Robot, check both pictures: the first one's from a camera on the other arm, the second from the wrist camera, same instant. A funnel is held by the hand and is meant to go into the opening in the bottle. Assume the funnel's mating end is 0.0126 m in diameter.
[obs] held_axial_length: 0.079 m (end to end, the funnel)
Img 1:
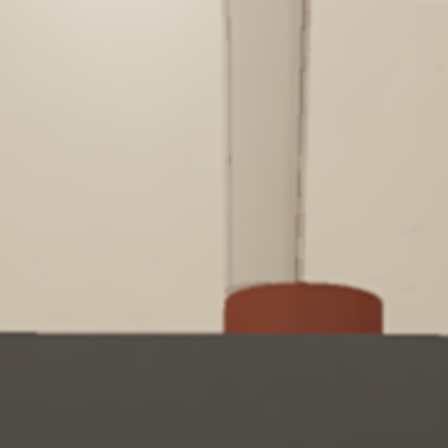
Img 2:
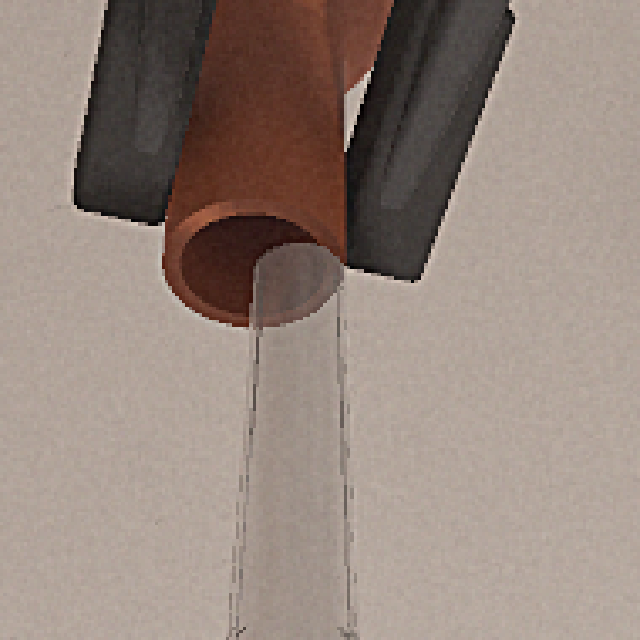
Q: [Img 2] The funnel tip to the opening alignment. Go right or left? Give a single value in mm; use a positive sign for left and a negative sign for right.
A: 5.2
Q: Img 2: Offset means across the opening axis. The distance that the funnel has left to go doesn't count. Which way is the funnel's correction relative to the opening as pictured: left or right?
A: Left
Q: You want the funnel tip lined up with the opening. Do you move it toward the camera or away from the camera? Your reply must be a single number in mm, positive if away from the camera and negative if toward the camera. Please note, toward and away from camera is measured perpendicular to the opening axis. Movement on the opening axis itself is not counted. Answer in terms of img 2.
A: 0.1
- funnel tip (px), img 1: (263, 292)
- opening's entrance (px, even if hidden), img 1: (303, 304)
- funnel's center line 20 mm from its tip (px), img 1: (265, 147)
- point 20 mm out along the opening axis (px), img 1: (303, 160)
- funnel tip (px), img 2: (299, 275)
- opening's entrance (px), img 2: (252, 267)
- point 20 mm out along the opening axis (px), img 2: (246, 410)
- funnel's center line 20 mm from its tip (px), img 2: (297, 420)
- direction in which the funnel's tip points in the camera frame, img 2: [0.05, -0.86, 0.50]
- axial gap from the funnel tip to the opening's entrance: 1.1 mm
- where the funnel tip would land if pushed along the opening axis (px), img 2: (299, 267)
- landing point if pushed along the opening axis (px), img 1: (263, 301)
